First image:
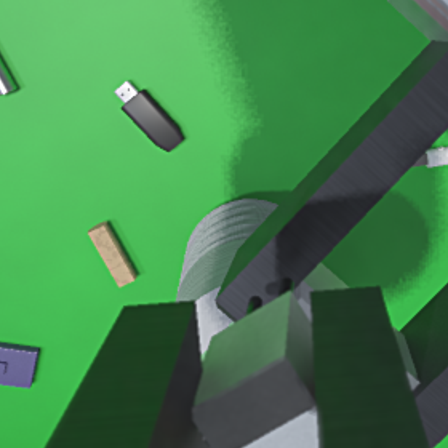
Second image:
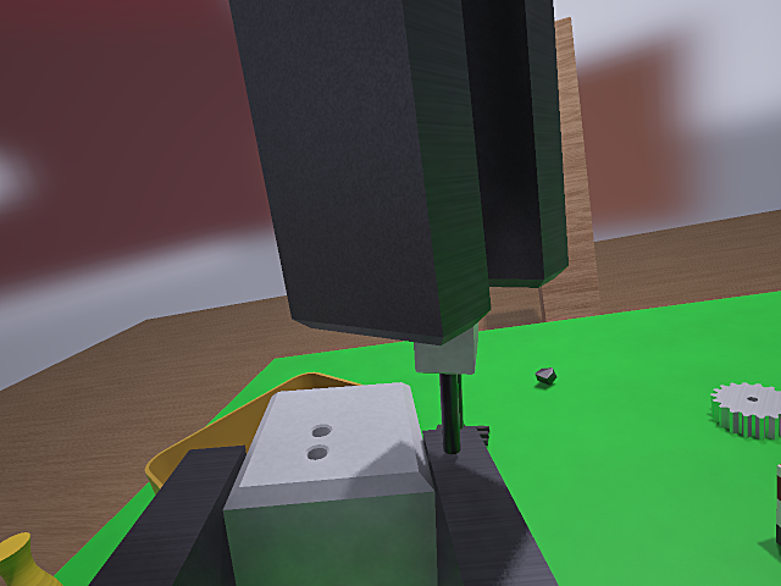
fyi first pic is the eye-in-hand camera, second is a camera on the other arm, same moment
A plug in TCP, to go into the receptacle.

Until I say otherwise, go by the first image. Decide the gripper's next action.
Swing the plug's tail end 2.0° nearer to the camera, pivoting on its tip. Roll it 16.9° anticlockwise, as seen from its tail end. Shift the plug 9 mm to the right and 16 mm further from the camera. Then push it straight in.
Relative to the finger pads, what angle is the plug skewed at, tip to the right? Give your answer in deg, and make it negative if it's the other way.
2.0
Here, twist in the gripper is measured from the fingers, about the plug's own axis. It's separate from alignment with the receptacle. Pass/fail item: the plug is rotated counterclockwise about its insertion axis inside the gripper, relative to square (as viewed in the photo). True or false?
True
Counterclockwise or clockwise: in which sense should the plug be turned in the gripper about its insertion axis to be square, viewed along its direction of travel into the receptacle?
Clockwise
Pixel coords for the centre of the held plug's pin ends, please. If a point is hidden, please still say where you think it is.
(271, 293)
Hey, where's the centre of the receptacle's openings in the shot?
(327, 392)
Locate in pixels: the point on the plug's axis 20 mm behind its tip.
(256, 380)
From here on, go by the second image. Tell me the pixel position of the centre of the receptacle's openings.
(319, 440)
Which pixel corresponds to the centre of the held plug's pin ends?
(453, 437)
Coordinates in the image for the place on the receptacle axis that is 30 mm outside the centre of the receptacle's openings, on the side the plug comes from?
(295, 218)
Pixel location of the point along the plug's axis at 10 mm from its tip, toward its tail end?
(450, 359)
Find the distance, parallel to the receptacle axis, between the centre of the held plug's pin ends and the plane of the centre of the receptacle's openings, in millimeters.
4 mm
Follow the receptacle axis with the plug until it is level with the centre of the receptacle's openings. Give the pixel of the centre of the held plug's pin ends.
(454, 462)
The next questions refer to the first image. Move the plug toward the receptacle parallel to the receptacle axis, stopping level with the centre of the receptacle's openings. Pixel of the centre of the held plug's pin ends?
(272, 283)
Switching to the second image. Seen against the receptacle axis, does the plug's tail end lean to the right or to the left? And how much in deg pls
left, 1.1°
